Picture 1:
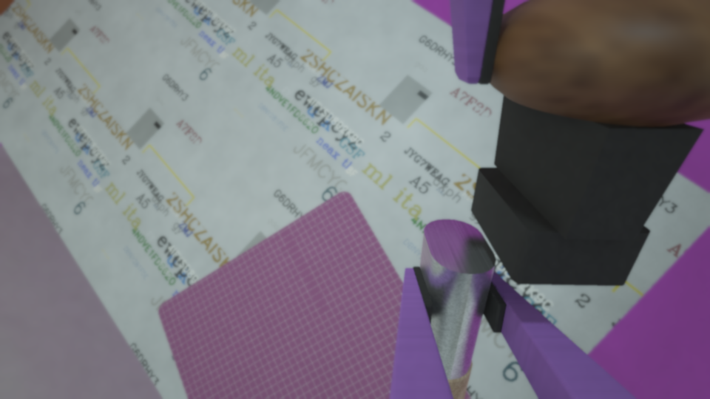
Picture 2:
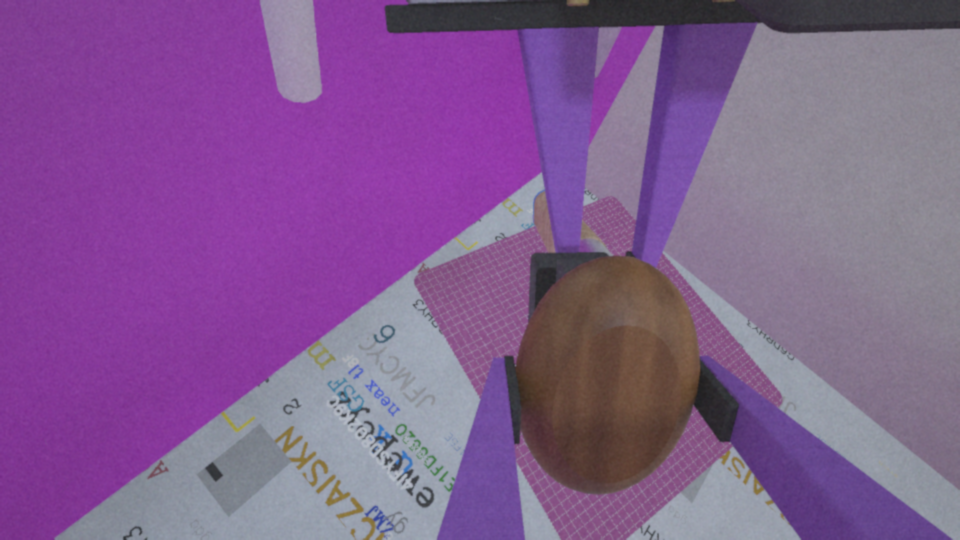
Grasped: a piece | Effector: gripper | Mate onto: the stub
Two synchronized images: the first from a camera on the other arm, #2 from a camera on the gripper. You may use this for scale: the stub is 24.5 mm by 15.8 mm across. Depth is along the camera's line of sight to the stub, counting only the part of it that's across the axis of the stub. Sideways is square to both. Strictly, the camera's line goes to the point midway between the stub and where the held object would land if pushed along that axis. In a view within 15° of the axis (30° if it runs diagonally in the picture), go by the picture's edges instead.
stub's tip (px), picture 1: (457, 243)
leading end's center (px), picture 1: (534, 241)
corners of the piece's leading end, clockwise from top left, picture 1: (469, 209), (549, 209), (628, 287), (513, 285)
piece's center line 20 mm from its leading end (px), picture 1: (558, 162)
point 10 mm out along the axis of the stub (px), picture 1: (463, 209)
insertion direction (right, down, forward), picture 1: [0.00, 0.89, 0.46]
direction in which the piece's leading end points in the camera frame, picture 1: [0.00, 0.89, 0.46]
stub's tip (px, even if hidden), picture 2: (614, 311)
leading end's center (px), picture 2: (566, 301)
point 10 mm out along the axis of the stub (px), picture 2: (625, 326)
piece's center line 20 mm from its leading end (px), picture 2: (581, 334)
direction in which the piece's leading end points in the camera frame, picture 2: [-0.01, -0.35, 0.94]
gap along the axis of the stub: 4.6 mm
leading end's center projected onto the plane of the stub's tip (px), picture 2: (563, 295)
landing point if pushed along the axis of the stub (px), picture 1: (529, 256)
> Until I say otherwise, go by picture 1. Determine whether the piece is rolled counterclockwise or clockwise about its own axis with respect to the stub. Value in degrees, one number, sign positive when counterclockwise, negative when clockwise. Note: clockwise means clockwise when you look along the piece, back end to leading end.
-1.4
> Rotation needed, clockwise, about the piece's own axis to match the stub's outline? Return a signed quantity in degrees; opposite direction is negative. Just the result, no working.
-1.4
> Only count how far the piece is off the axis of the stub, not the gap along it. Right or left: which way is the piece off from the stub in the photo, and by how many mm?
Right, 17.0 mm
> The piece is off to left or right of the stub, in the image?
Right
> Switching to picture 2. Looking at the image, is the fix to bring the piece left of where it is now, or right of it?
The fix is to bring it right.
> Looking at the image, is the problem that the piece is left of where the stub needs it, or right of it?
It's left of it.
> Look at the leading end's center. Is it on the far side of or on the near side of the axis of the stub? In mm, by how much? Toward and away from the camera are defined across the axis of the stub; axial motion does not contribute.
13.0 mm to the near side
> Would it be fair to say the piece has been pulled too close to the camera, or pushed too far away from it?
pulled
